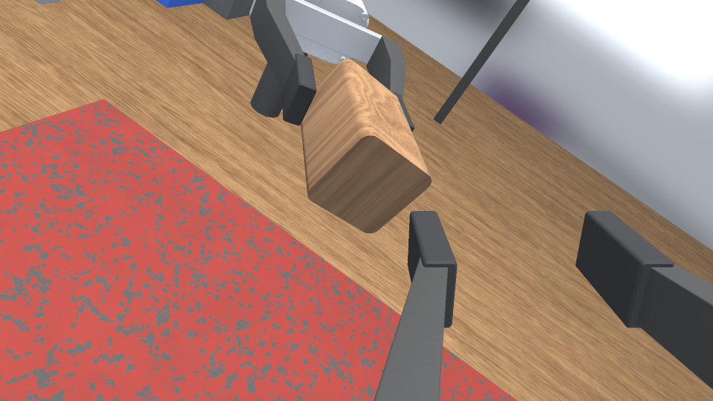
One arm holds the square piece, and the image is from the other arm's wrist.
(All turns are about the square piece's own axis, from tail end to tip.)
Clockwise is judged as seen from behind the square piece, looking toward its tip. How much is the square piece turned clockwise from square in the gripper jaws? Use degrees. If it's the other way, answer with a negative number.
-16
